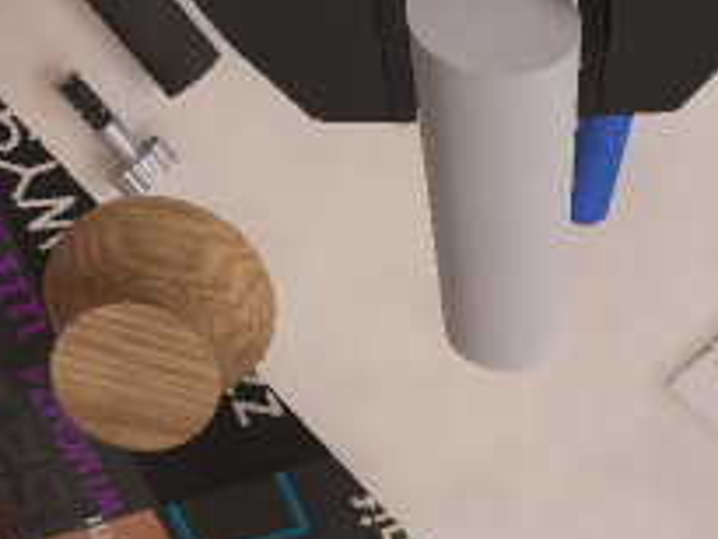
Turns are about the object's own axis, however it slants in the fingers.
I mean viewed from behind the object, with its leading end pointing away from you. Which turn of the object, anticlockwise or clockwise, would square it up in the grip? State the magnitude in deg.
14° anticlockwise

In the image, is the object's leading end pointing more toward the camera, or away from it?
Away
